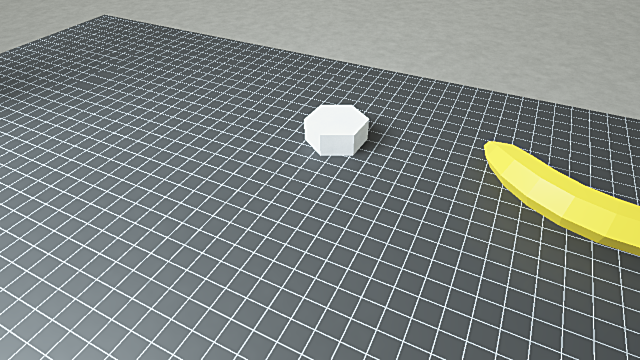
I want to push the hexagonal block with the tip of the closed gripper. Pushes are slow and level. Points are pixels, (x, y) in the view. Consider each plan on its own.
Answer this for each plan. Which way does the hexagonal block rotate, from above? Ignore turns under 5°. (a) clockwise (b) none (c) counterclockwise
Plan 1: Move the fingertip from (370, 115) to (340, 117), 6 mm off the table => c
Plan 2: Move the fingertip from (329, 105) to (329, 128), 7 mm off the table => c
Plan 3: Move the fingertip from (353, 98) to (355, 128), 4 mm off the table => a
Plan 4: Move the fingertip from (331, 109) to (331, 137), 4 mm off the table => c
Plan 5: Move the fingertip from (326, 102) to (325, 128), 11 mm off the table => c
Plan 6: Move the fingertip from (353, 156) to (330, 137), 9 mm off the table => a
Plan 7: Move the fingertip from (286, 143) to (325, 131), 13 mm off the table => b
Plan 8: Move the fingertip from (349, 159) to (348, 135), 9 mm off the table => c
